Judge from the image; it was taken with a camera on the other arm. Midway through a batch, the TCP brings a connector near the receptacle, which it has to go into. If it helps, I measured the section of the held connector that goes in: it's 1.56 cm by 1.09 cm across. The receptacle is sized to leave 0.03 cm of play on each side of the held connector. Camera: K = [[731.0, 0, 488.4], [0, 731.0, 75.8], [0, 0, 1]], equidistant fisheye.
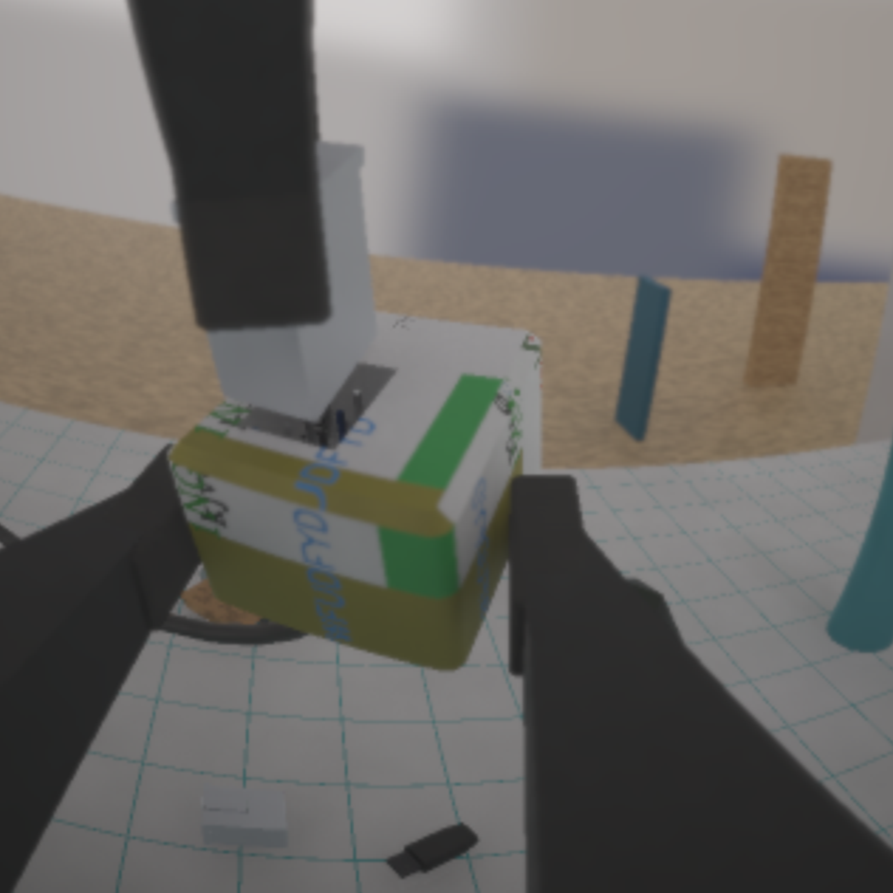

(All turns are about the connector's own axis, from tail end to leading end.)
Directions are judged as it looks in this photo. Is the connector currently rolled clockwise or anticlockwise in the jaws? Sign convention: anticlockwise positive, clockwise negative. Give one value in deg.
-28.9
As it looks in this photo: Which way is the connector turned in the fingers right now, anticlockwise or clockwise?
Clockwise
